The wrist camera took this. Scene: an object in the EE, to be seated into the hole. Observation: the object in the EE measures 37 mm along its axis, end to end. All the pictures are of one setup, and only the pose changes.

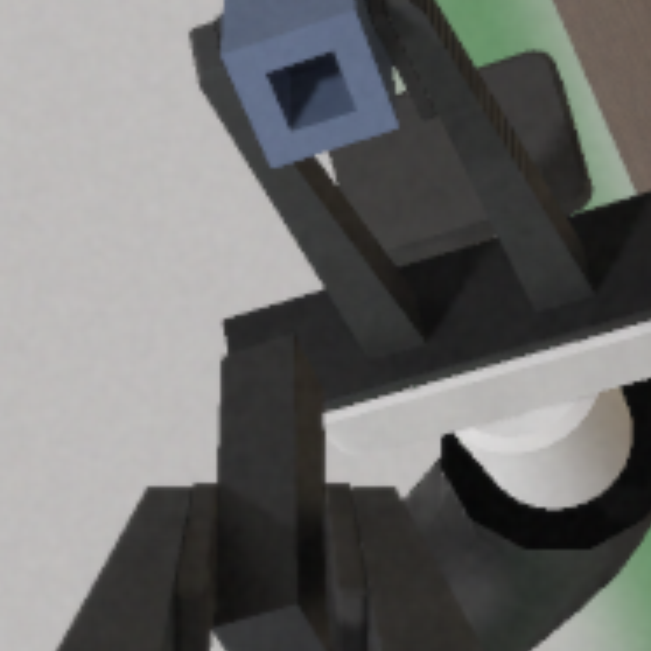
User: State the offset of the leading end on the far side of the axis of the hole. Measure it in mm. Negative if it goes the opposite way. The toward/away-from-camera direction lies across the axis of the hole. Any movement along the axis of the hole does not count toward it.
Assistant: 5.3

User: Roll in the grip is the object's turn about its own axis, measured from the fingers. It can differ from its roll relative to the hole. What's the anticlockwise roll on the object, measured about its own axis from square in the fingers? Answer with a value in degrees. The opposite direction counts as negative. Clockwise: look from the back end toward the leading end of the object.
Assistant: 23

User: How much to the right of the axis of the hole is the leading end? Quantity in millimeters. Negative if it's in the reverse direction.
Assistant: -4.8

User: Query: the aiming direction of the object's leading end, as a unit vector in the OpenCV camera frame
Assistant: [-0.02, -0.66, 0.75]

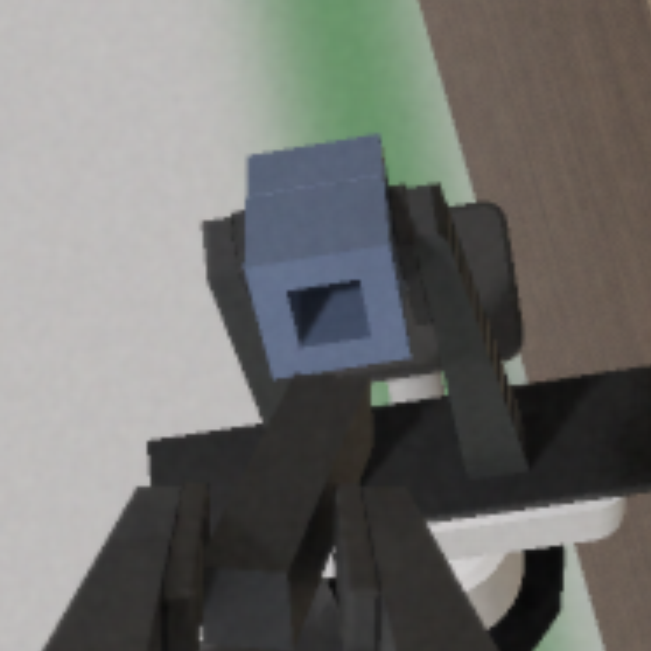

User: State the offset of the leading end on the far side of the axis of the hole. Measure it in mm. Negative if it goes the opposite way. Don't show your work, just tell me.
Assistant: -7.2

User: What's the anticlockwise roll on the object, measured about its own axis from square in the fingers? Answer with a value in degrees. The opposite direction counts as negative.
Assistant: 4

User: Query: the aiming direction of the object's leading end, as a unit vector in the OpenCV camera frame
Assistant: [0.22, -0.47, 0.85]

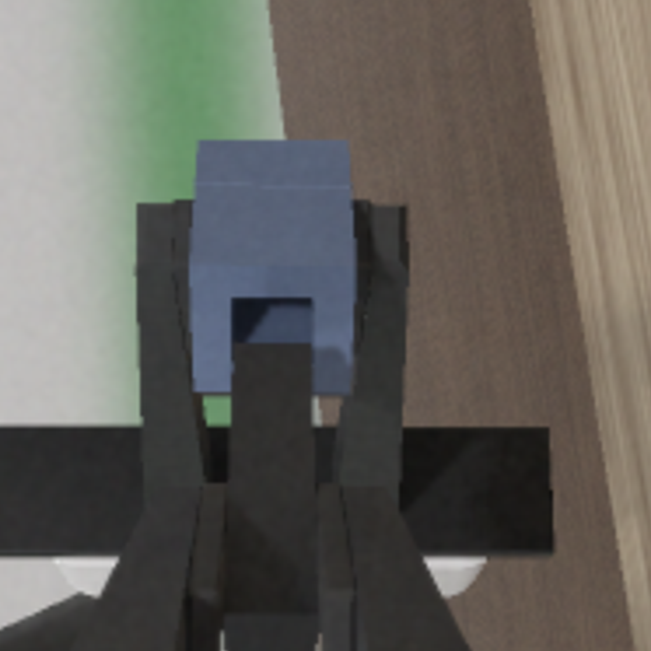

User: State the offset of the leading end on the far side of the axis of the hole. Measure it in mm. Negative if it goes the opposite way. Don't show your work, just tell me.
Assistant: 0.0

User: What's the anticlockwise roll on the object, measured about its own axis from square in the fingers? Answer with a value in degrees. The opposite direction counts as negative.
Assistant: 0

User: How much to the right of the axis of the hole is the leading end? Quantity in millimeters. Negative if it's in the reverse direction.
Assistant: 0.0

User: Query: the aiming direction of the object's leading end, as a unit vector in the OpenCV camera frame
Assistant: [-0.02, -0.66, 0.75]
